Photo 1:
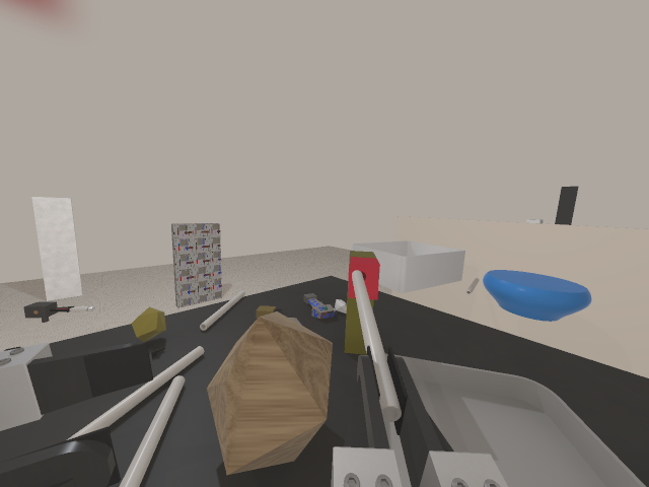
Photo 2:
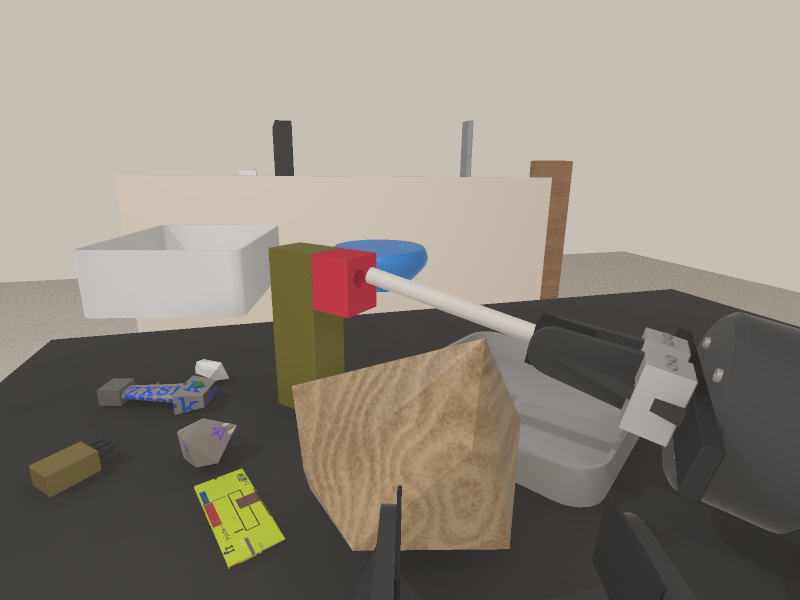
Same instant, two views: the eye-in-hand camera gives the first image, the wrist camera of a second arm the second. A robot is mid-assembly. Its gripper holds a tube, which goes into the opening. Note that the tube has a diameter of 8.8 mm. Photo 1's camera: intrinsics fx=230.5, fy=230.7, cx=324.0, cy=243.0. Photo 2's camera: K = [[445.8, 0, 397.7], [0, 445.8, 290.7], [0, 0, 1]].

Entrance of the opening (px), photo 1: (360, 276)
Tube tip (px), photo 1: (356, 275)
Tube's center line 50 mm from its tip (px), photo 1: (365, 311)
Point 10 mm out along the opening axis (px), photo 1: (360, 279)
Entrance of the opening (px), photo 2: (359, 278)
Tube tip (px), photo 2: (370, 275)
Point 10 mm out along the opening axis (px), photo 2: (373, 281)
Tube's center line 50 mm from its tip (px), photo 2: (456, 306)
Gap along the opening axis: 10.4 mm
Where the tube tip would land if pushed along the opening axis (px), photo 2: (354, 272)
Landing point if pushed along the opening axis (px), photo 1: (356, 271)
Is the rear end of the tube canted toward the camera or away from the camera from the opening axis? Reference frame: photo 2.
Away
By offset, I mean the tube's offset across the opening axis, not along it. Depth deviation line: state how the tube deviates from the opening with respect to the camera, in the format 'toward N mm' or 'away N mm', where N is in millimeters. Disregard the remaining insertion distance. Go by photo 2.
toward 4.7 mm
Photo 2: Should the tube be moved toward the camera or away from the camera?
away from the camera
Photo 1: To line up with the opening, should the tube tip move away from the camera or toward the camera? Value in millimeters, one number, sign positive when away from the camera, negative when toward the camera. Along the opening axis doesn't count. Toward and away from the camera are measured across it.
4.7
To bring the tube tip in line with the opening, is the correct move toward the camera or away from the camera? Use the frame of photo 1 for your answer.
Away
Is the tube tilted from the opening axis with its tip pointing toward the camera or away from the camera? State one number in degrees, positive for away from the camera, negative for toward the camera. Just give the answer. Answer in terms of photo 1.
-12
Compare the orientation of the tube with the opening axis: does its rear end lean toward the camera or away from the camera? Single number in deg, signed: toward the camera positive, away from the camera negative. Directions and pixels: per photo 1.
-12
